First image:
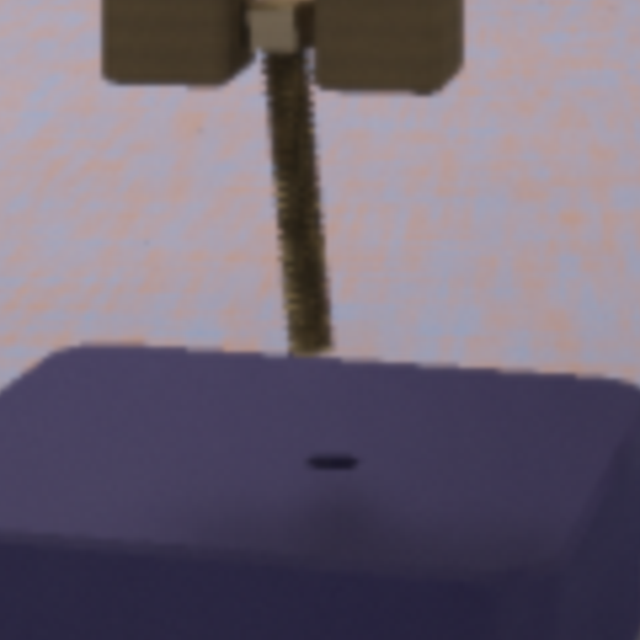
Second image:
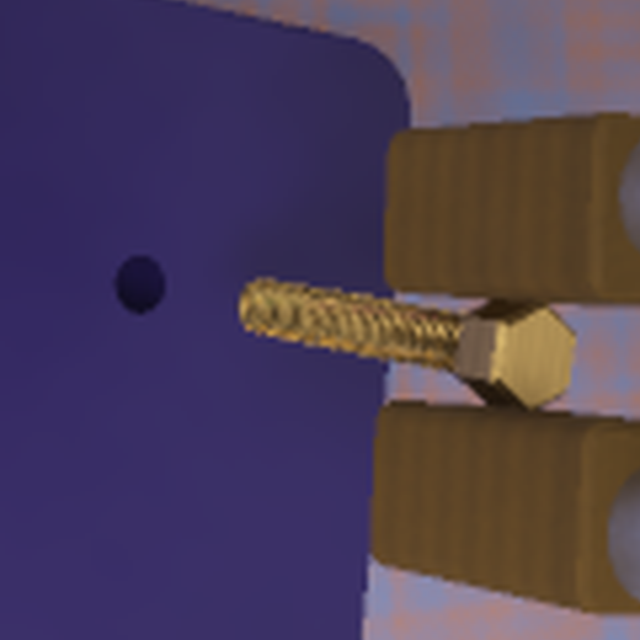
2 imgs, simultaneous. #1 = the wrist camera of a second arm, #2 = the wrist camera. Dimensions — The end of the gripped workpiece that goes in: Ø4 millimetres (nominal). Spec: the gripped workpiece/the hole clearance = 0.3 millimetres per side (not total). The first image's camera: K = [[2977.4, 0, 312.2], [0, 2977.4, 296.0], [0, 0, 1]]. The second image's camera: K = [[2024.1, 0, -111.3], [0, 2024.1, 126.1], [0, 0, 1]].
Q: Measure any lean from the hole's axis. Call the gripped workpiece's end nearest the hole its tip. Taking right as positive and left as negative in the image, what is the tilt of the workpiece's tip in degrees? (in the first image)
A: 5°
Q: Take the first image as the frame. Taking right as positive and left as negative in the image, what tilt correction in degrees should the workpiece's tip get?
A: -5°
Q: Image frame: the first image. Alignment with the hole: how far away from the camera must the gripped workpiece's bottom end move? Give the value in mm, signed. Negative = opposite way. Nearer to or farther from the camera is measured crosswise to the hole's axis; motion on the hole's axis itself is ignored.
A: 3.6
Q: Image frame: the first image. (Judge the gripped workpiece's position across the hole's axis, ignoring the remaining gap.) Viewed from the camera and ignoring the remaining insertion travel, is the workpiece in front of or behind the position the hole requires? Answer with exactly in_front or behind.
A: in_front
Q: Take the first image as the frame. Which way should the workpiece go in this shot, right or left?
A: It should go right.
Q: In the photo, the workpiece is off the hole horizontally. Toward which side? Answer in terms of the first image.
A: The left side
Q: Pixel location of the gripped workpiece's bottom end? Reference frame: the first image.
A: (311, 350)
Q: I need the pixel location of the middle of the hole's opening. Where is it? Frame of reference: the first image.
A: (332, 462)
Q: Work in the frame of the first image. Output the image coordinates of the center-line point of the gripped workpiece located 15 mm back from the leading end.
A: (295, 169)
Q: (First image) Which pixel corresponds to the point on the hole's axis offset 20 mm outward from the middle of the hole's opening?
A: (334, 225)
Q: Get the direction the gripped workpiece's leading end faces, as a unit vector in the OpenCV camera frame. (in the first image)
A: [0.08, 0.97, 0.25]
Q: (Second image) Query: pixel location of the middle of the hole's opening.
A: (140, 284)
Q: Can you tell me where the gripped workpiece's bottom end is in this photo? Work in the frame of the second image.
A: (258, 305)
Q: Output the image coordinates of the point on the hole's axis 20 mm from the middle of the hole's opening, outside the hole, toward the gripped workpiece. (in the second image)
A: (292, 289)
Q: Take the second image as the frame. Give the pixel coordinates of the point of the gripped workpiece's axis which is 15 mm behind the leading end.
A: (391, 330)
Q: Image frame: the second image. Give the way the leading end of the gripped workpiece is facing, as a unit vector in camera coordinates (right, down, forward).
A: [-0.42, -0.03, 0.91]
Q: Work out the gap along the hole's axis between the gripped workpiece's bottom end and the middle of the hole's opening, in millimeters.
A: 10.4 mm
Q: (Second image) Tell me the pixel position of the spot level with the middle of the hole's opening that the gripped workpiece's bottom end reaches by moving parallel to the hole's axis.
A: (182, 302)
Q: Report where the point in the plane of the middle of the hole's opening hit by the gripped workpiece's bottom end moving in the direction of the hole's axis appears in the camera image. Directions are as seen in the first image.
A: (310, 474)
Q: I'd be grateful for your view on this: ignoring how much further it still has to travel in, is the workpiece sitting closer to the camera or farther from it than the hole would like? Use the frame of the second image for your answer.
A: farther
